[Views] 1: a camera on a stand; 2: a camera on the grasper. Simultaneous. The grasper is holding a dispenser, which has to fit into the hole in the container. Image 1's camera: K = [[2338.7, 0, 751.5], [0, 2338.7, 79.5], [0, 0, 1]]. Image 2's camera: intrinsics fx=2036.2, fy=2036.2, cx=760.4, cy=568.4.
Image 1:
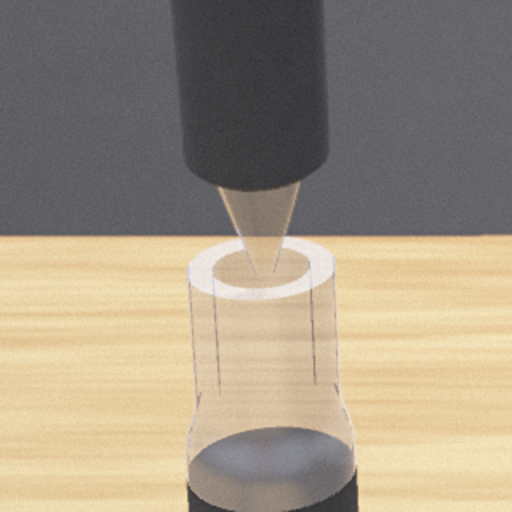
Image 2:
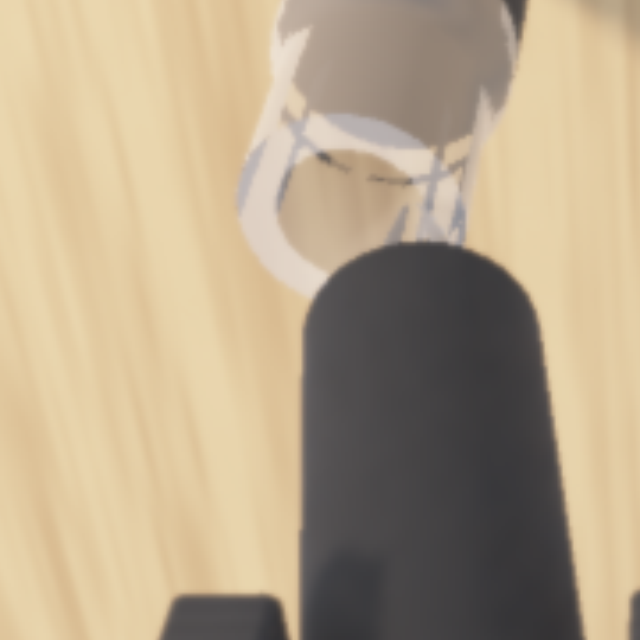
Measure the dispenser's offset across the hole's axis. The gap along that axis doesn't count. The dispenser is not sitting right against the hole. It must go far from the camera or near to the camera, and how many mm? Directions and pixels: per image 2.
Far from the camera, by 2.6 mm.

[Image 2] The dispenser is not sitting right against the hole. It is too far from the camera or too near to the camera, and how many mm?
Too near to the camera, by 2.6 mm.

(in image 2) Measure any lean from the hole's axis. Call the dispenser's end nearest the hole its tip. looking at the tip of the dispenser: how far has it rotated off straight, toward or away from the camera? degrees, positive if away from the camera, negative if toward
+4°

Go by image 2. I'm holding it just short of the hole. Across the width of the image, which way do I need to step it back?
To the left.

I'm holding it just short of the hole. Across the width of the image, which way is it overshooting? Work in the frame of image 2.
To the right.

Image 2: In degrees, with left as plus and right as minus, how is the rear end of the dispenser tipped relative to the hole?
-8°
